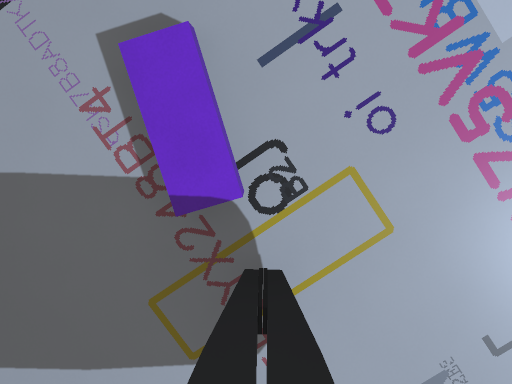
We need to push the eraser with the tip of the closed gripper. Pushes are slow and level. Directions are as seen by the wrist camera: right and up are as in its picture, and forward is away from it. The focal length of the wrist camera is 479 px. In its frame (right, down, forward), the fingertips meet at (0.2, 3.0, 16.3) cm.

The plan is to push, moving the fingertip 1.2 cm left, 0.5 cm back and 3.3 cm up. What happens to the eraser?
It slides along with almost no turn.
